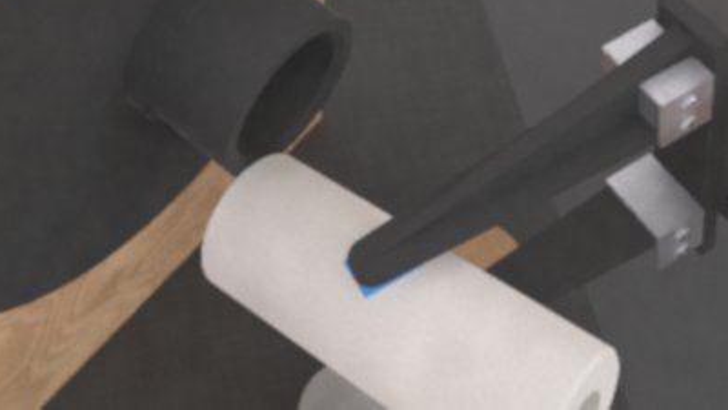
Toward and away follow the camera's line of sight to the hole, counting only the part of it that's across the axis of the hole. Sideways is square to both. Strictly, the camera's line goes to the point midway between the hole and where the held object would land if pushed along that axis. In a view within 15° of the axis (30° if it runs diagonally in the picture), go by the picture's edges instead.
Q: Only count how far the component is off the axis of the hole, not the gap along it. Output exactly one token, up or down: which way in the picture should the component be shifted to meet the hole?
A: up
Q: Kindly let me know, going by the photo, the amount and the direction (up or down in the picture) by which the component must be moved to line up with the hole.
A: Up, 31.6 mm
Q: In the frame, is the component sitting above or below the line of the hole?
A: Below
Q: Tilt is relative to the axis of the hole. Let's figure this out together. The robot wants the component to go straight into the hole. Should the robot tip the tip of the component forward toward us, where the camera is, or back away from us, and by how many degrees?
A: Forward toward us, 14 degrees.
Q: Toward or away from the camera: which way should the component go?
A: Toward the camera
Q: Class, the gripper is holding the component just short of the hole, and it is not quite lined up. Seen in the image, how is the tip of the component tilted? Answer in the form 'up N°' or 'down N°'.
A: down 6°
